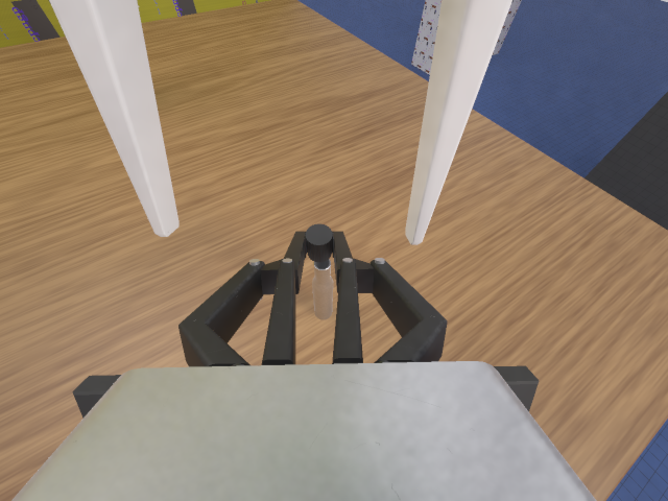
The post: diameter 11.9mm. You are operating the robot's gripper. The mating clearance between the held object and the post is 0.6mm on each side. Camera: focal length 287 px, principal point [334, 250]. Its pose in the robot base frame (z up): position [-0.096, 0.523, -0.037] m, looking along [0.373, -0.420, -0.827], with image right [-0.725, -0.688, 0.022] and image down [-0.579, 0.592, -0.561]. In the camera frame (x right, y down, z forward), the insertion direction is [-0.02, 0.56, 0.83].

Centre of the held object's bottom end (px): [319, 252]
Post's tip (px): [322, 262]
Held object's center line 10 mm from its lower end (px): [319, 243]
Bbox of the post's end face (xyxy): [313, 255, 330, 270]
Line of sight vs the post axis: 31.7°
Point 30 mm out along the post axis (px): [321, 236]
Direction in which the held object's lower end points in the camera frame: [-0.02, 0.56, 0.83]
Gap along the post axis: 9.9 mm
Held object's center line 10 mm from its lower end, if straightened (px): [319, 243]
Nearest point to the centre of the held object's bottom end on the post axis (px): [322, 254]
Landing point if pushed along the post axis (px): [319, 260]
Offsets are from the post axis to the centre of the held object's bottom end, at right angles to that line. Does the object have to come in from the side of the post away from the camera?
Yes
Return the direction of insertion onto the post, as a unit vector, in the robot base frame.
[0.00, 0.00, -1.00]
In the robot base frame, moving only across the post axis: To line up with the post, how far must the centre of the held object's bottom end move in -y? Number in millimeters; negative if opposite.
-0.5
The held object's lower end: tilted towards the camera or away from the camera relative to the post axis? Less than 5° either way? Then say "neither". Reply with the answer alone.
neither
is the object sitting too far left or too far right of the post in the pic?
too far left
